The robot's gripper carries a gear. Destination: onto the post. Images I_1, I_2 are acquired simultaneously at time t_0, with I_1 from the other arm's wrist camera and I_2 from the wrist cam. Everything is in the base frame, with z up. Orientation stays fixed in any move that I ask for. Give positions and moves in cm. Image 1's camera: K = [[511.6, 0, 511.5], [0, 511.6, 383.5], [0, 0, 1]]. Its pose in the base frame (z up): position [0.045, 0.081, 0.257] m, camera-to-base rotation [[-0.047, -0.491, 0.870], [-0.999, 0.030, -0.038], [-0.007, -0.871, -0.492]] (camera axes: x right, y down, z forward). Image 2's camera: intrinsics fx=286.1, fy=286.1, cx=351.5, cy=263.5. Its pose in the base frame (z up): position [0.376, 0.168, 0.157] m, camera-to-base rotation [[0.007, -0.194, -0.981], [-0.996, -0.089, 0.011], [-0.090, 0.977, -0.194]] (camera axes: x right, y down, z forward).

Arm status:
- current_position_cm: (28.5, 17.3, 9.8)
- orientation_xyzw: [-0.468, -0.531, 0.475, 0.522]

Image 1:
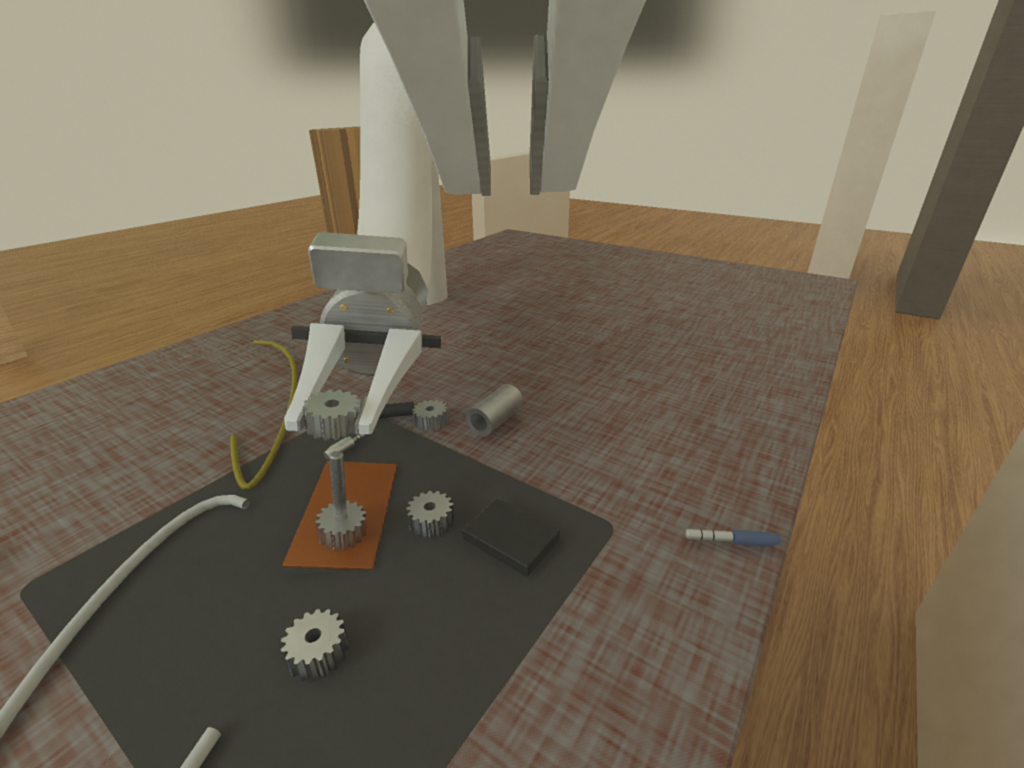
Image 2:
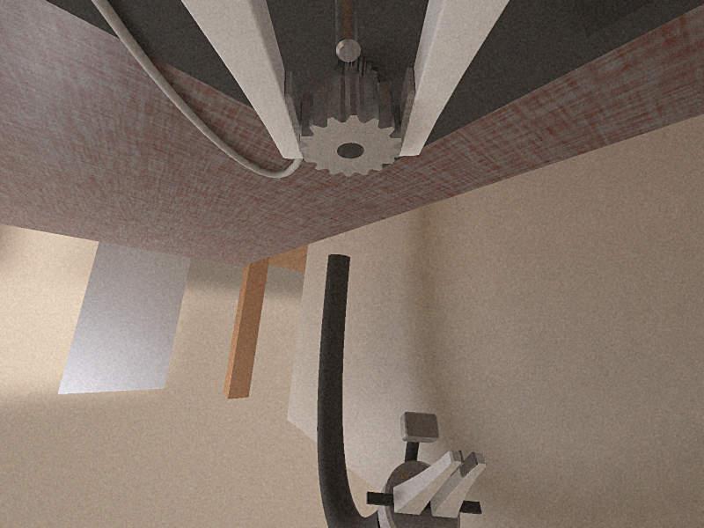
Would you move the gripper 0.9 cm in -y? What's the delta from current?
(0.0, -0.9, 0.0)
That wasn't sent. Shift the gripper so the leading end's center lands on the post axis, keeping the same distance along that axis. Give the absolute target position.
(28.5, 17.3, 9.8)
